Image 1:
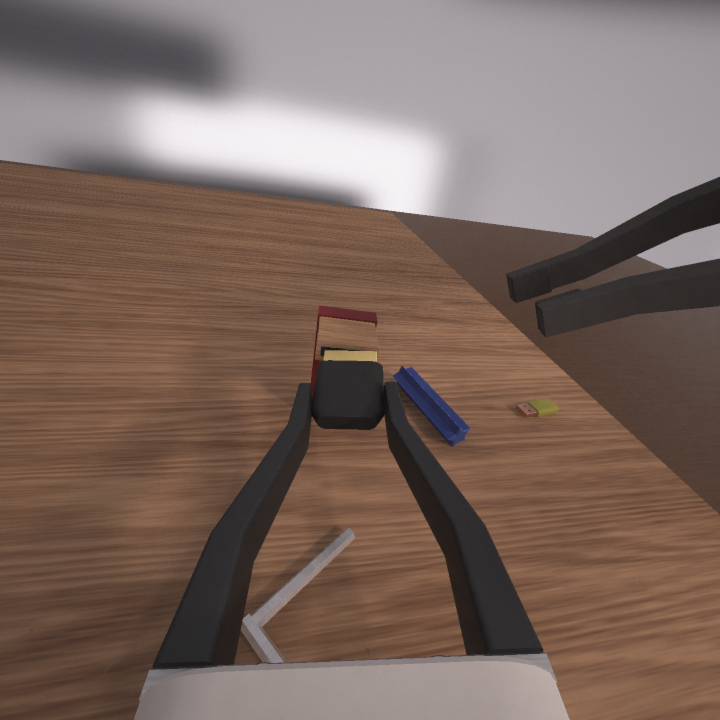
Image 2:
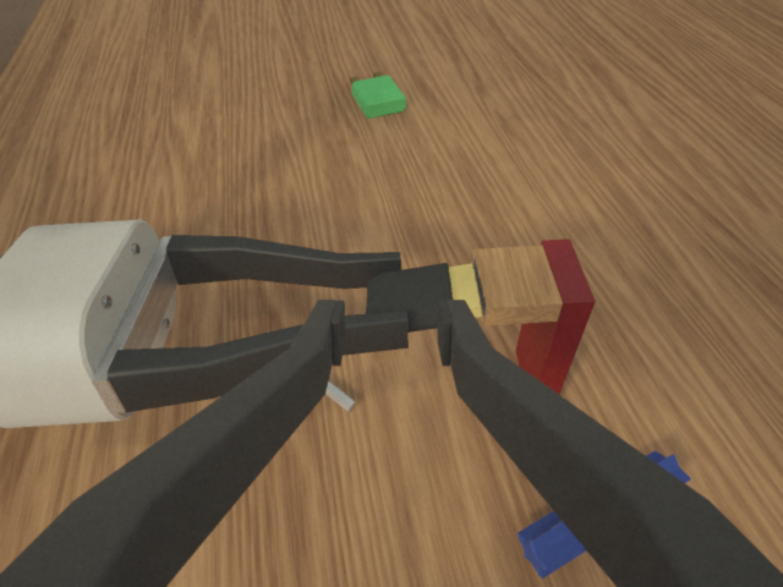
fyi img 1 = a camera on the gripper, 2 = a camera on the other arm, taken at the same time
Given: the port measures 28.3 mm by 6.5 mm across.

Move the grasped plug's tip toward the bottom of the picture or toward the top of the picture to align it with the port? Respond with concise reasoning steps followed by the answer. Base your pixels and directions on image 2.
Leading end at (477, 288), port at (479, 286)
Gap along the axis ≈ 1.3 mm
Pushed straight in, it lands at (480, 288)
Its miss has a component of 2.5 px toward the bottom of the picture
Scale that way ≈ 2.41 px/mm
Offset = 2.5 / 2.41 = 1.0 mm
So: Up

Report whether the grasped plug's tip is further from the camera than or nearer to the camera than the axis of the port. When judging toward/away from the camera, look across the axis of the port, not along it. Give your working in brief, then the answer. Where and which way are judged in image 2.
Image 2: leading end at (477, 288), port at (479, 286)
Image 1: leading end at (350, 354), port at (346, 354)
Let g be the gap along the axis, d the offset away from image 2's camera, and s the offset downward in image 2
s ≈ 1.0 mm
In image 2 it looks 1.0 mm out along the axis: 0.98 g + 0.18 d = 1.0
In image 1 it looks 2.2 mm across the axis (right is positive): -0.77 d + 0.64 s = 2.2
Solving: g = 1.4 mm, d = -2.0 mm
So: Nearer

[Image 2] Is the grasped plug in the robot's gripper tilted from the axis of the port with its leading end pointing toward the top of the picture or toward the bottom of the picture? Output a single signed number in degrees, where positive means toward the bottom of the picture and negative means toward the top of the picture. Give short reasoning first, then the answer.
Leading end at (477, 288)
30 mm back along its center line: (405, 299)
If it were straight, that would be at (404, 293)
The difference has a component of 6.6 px toward the bottom of the picture
At about 2.4 px/mm, that's 6.6 / 2.4 = 2.8 mm
Its rear end leans asin(2.8 / 30) = 5° that way, so its leading end points toward the top of the picture
So: -5

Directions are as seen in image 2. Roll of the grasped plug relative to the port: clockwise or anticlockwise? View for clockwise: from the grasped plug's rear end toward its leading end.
Anticlockwise

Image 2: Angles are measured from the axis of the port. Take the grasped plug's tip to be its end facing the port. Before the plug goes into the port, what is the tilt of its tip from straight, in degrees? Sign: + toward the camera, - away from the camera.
+8°

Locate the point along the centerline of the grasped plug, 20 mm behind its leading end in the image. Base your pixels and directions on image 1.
(349, 381)

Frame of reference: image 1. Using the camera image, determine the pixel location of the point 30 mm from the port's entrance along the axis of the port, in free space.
(347, 388)

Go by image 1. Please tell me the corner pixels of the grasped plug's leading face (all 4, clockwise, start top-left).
(324, 349), (376, 351), (376, 359), (325, 358)

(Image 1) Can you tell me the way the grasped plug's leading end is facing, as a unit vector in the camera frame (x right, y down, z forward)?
[0.02, -0.68, 0.73]

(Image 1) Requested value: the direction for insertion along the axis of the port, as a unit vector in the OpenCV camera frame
[-0.04, -0.55, 0.83]

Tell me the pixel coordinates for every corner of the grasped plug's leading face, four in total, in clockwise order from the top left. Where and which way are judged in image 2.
(472, 263), (480, 305), (482, 317), (474, 273)

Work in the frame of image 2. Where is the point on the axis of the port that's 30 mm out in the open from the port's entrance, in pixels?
(407, 290)

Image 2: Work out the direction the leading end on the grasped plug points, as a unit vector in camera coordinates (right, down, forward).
[0.98, -0.15, -0.13]

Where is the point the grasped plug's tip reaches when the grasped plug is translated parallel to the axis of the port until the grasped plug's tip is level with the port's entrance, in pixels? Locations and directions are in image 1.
(350, 353)

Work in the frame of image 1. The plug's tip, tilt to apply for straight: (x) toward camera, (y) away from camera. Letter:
y
